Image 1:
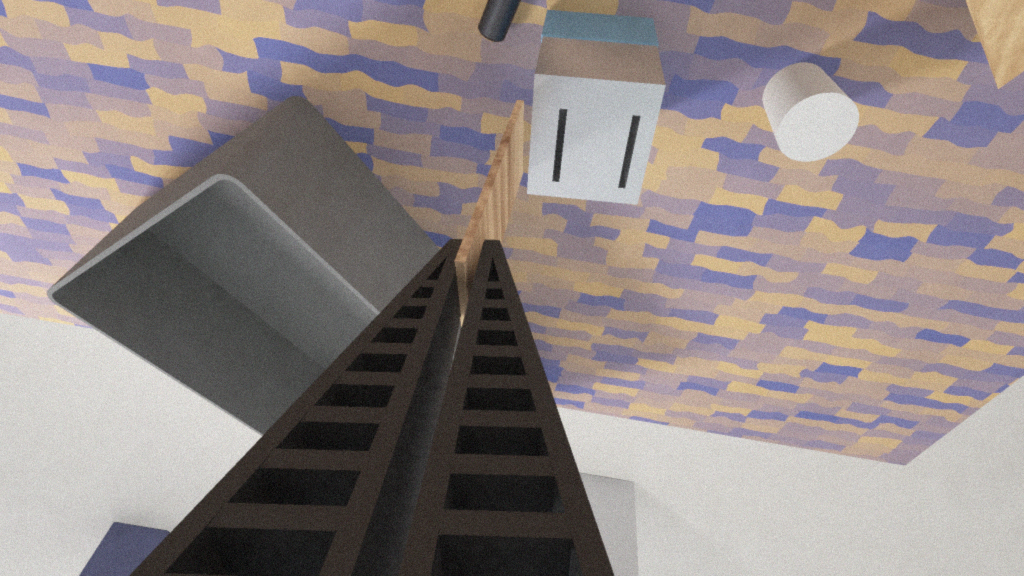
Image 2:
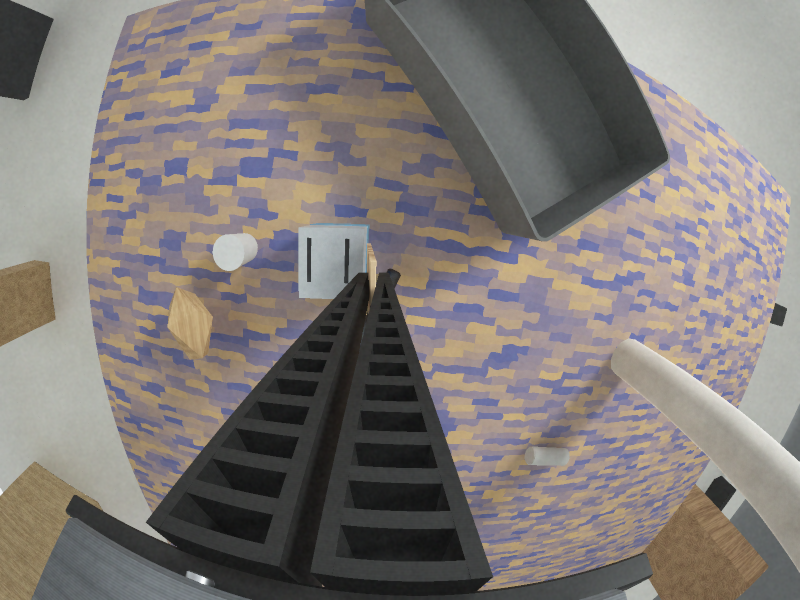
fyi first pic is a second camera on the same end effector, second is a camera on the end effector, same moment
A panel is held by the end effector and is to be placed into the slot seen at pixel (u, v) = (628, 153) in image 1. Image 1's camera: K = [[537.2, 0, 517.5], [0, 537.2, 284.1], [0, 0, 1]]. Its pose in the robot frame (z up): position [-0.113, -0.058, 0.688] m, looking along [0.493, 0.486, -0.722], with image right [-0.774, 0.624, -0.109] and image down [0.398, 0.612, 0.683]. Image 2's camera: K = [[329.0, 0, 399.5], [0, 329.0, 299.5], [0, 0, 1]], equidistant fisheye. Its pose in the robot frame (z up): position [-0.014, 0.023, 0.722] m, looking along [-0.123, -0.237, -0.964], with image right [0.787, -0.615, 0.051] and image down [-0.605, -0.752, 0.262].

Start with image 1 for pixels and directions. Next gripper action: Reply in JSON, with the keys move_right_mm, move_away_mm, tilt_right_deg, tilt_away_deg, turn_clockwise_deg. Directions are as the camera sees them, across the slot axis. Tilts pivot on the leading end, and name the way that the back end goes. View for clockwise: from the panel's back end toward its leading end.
{"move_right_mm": 38.4, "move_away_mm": 4.3, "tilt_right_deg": 4, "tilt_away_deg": -1, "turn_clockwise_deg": 2}

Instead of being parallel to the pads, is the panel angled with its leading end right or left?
right

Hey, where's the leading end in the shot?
x=520, y=138

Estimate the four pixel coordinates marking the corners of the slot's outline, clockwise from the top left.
x=632, y=115, x=640, y=115, x=625, y=188, x=617, y=187

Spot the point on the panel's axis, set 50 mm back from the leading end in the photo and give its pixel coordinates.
x=490, y=224

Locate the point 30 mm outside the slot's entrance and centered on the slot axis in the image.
x=632, y=202

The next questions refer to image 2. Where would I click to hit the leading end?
x=368, y=265

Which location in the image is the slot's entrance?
x=309, y=260

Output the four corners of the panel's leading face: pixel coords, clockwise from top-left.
x=366, y=243, x=370, y=243, x=370, y=287, x=366, y=287

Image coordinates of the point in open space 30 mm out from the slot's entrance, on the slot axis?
x=297, y=267

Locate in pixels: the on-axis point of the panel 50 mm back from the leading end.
x=370, y=280

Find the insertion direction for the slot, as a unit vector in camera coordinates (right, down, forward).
[-0.05, -0.26, 0.96]

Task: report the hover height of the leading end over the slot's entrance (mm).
0.4 mm

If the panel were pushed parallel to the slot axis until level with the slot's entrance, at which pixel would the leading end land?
x=368, y=265

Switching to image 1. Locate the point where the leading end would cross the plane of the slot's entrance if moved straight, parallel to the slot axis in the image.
x=520, y=137

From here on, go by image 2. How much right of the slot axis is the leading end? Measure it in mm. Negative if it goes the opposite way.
38.4

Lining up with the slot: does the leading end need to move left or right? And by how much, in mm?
left, 38.4 mm
